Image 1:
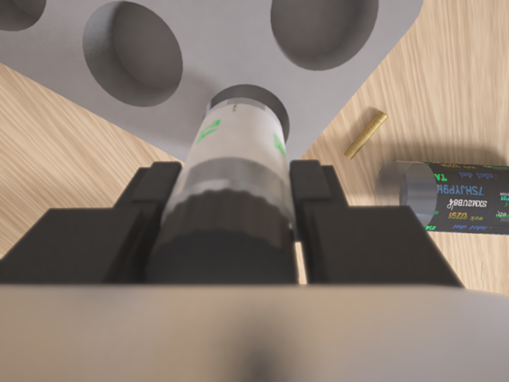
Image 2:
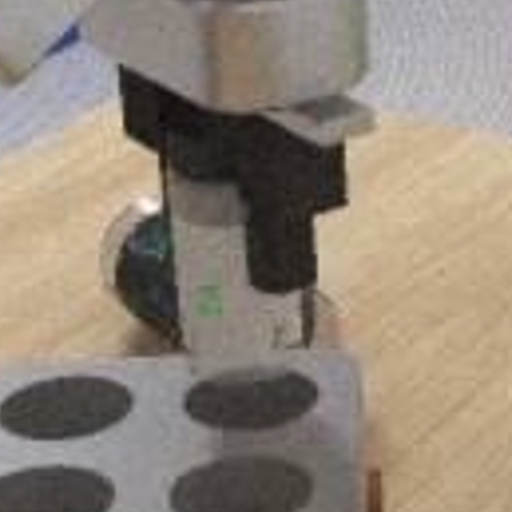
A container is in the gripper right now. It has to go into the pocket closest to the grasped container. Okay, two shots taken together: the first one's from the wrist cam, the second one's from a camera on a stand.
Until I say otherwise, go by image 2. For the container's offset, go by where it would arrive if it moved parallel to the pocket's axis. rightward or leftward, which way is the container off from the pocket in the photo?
leftward

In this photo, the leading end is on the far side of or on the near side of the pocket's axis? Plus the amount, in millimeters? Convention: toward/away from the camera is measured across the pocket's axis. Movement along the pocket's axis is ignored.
Near side, 1.8 mm

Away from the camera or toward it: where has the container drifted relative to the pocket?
Toward it

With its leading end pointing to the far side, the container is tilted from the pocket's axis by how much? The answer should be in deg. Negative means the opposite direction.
0
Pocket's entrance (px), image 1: (246, 128)
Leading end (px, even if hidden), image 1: (241, 136)
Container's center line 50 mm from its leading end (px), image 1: (231, 219)
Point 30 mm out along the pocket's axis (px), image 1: (242, 163)
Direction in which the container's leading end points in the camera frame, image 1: [0.02, -0.56, 0.83]
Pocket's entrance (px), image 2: (251, 397)
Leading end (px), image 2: (244, 362)
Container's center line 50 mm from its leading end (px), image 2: (230, 190)
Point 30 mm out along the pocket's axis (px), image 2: (242, 298)
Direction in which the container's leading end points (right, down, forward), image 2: [0.02, 0.91, 0.42]
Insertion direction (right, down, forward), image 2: [0.02, 0.91, 0.42]
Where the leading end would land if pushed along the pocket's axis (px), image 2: (248, 401)
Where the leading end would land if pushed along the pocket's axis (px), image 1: (243, 125)
